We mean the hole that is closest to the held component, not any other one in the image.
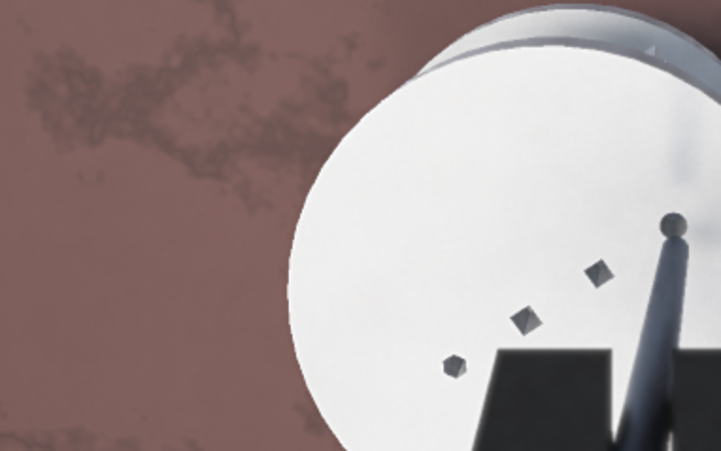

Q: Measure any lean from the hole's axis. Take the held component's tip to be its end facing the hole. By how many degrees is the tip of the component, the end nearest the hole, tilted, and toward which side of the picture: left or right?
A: 3° to the right

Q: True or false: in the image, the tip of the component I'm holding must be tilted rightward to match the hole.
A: False

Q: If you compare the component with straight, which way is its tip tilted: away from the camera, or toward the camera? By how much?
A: Away from the camera, 13 degrees
